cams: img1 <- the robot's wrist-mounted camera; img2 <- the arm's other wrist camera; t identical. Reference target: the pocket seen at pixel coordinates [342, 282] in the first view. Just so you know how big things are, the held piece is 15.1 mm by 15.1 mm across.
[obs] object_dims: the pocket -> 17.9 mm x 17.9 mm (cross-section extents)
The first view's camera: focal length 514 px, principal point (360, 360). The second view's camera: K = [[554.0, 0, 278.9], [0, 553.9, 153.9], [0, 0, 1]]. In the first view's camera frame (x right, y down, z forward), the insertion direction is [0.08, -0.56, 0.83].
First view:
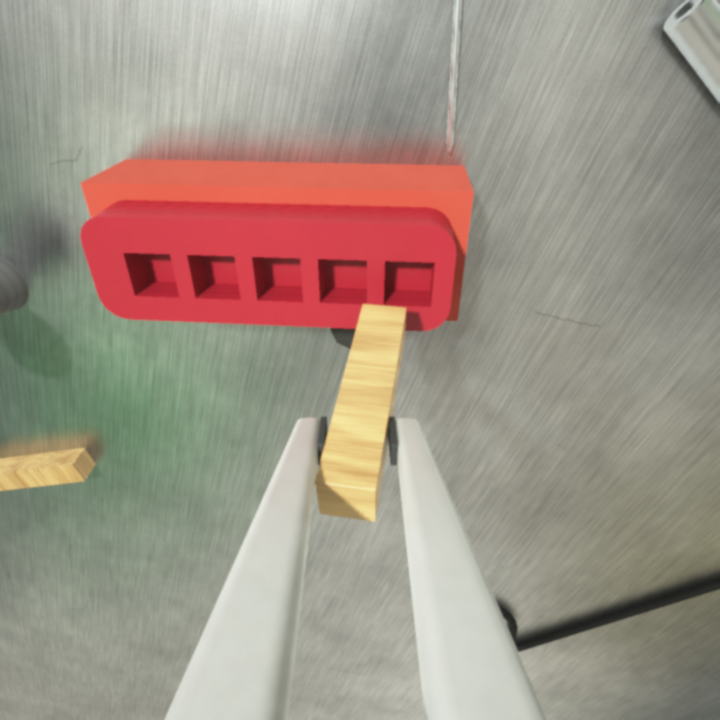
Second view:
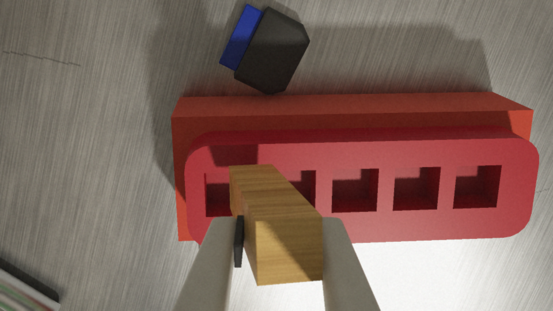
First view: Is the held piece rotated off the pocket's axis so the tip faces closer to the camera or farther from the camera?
closer
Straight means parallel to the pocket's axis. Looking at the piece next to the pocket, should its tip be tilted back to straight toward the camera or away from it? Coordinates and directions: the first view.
Its tip should be tilted back away from the camera.
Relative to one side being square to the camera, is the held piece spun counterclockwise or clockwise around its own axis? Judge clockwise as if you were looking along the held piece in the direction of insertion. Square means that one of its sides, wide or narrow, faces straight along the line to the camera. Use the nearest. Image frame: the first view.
counterclockwise
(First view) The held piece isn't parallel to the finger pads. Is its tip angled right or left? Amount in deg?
right, 10°
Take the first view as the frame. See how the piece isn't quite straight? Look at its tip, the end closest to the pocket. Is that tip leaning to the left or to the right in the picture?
Right
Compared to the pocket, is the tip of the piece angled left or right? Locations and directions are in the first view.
Right.
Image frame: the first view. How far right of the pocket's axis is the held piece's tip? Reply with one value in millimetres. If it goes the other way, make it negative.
+17.1
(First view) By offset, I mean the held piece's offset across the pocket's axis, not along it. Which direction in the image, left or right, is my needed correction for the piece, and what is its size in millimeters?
Left, 17.1 mm
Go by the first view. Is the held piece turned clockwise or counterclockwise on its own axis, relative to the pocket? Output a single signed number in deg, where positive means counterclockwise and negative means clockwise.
0
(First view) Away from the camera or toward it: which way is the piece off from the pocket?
away
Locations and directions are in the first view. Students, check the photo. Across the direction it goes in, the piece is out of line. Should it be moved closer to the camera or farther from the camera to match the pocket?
Closer
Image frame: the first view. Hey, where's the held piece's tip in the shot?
(384, 322)
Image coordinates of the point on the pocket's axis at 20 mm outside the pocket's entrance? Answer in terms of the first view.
(336, 308)
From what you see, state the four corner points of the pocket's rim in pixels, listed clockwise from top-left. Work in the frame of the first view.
(317, 258), (367, 260), (366, 304), (319, 303)
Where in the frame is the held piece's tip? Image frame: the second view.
(250, 185)
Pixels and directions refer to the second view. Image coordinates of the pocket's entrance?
(292, 192)
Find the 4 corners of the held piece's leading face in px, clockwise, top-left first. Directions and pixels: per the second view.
(228, 165), (271, 163), (272, 205), (230, 208)
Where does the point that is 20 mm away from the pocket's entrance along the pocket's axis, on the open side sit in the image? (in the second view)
(298, 214)
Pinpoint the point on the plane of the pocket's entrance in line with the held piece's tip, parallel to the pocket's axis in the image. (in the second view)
(249, 172)
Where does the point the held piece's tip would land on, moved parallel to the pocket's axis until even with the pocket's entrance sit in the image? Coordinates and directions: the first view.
(385, 304)
